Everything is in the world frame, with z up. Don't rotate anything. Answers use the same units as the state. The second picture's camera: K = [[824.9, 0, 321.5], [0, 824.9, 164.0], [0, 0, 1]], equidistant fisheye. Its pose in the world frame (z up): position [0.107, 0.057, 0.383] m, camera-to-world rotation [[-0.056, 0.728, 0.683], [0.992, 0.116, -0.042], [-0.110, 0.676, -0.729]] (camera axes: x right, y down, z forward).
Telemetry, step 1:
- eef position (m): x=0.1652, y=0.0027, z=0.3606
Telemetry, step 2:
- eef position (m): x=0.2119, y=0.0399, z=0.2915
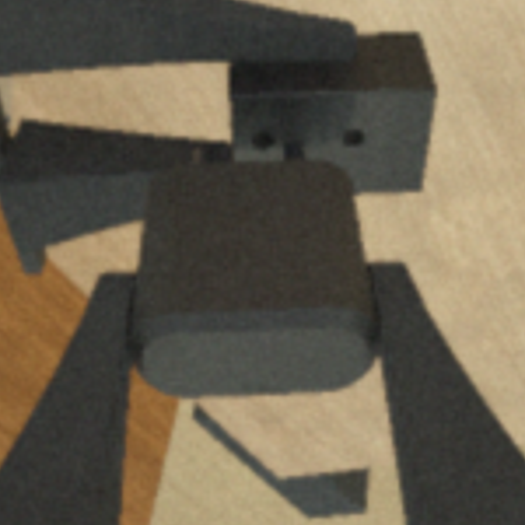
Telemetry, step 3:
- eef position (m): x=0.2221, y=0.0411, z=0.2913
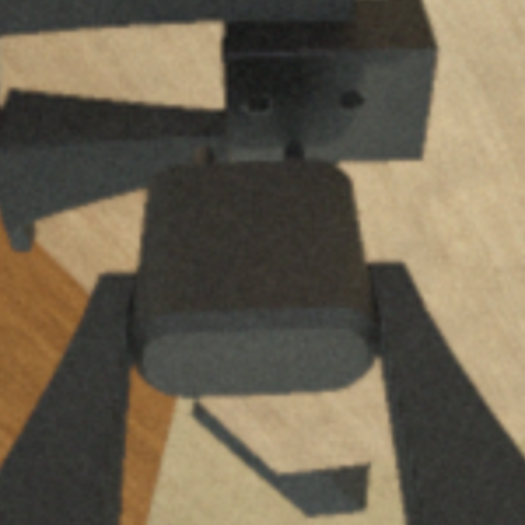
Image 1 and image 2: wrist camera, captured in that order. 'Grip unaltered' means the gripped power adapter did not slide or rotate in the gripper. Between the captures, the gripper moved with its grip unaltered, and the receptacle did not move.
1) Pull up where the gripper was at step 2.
x=0.2119, y=0.0399, z=0.2915
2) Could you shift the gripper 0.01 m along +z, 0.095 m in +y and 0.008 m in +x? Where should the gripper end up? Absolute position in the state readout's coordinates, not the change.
x=0.2301, y=0.1361, z=0.3013
